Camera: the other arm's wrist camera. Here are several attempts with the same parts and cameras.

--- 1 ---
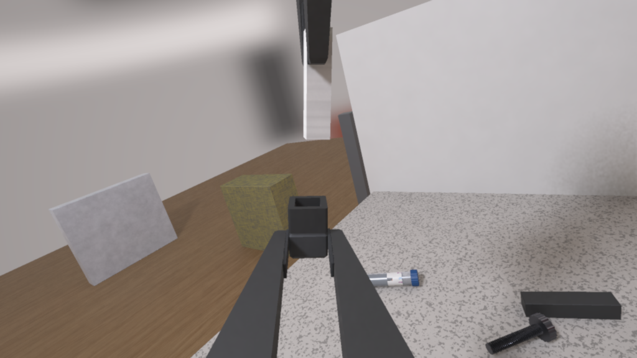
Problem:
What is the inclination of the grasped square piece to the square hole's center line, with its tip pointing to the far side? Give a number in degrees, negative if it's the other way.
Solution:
-2
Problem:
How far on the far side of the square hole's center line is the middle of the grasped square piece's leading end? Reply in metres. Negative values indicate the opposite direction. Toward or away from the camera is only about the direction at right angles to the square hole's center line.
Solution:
0.0023
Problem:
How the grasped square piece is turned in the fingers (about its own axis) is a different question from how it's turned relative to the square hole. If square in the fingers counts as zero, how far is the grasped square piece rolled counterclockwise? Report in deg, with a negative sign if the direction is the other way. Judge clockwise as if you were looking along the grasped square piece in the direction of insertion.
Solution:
-1
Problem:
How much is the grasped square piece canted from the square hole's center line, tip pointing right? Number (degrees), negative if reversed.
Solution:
-1

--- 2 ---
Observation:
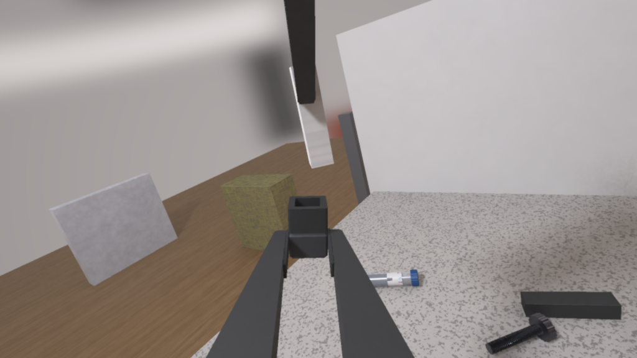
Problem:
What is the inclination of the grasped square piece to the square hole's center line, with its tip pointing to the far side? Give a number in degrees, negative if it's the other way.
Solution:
3
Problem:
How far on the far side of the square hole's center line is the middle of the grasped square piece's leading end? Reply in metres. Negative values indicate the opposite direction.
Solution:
0.0078
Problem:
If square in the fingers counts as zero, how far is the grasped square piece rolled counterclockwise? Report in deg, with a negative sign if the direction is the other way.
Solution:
4
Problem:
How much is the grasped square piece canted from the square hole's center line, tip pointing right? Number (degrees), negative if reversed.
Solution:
10

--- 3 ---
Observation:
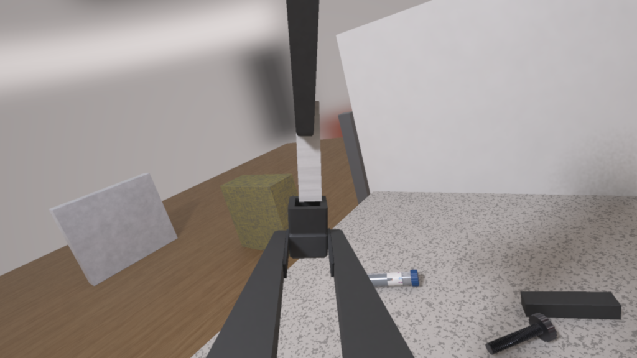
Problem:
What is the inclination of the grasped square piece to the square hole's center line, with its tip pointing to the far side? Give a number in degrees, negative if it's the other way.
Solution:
-1
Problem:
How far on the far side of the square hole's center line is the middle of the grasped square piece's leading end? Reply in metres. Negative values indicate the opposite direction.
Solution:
0.0037
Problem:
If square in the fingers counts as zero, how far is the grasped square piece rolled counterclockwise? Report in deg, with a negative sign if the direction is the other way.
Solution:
-1
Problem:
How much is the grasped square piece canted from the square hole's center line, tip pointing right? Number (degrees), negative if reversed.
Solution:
1

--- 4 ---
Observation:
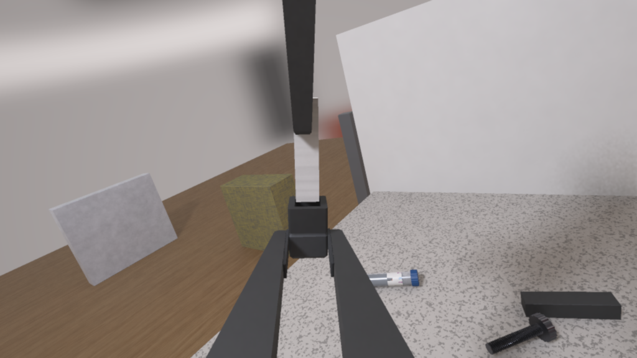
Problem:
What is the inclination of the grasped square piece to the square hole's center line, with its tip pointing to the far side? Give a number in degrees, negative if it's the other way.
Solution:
0
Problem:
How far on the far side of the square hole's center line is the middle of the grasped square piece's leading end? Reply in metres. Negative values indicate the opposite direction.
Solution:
0.0000
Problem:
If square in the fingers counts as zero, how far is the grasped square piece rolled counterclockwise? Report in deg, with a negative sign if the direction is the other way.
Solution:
0
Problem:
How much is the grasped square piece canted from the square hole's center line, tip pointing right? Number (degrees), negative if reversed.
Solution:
0

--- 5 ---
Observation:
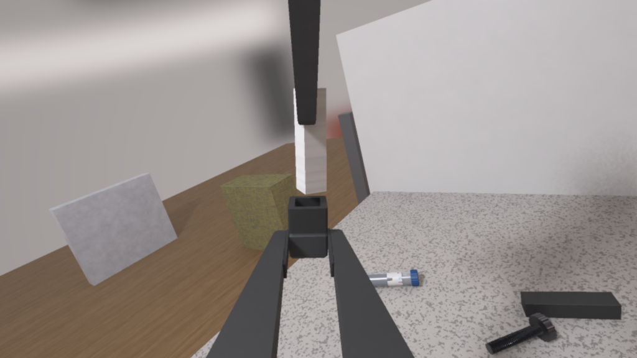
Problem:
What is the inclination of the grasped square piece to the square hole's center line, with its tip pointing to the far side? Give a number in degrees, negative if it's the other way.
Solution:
0
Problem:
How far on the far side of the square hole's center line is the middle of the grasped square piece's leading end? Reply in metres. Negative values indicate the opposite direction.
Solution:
0.0000
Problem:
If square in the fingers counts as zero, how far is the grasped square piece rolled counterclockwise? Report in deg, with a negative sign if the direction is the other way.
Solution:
24
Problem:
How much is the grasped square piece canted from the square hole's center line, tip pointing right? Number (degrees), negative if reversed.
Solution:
0

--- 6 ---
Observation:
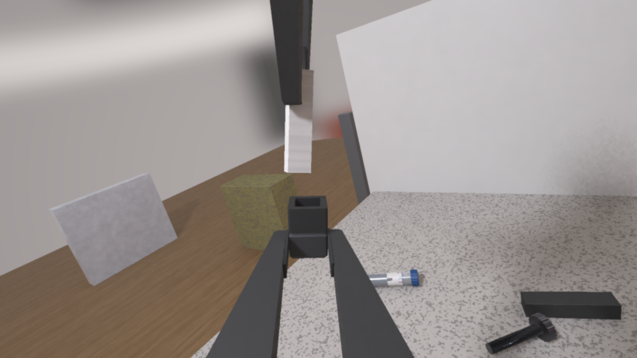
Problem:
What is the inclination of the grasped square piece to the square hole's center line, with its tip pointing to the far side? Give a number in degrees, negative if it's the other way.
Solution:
-11
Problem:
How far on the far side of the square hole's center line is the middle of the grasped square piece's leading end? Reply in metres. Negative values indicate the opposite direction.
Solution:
0.0019
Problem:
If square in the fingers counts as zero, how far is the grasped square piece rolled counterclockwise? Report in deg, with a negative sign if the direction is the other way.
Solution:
20
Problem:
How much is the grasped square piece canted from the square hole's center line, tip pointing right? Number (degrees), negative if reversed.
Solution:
-3

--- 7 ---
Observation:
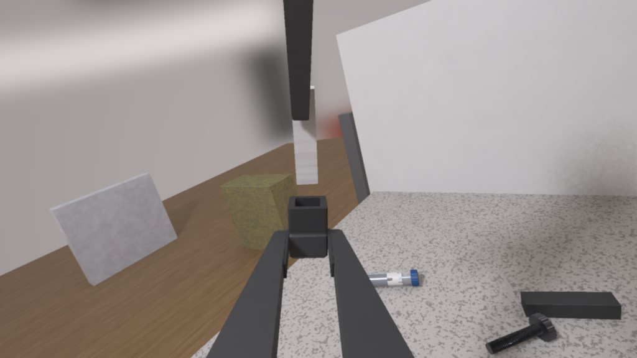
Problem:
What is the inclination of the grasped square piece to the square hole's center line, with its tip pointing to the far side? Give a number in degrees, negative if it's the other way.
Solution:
8
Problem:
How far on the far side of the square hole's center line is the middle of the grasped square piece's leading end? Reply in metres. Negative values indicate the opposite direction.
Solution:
0.0135
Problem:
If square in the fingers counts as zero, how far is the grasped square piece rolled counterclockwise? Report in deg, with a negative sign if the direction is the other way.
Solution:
0
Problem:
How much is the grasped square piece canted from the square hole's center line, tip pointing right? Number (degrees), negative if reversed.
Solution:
2

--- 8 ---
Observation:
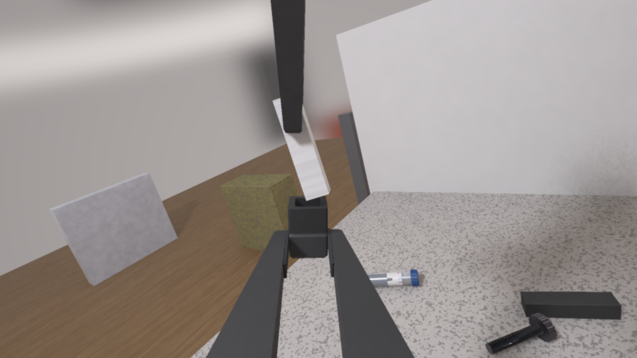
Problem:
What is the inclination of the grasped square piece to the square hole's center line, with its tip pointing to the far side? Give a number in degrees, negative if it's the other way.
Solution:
-9
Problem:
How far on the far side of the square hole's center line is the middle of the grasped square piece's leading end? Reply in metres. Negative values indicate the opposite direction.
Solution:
-0.0037
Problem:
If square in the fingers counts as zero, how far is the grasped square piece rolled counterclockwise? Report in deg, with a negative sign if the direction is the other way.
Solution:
-6
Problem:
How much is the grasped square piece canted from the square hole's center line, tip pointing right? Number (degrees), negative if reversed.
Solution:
17
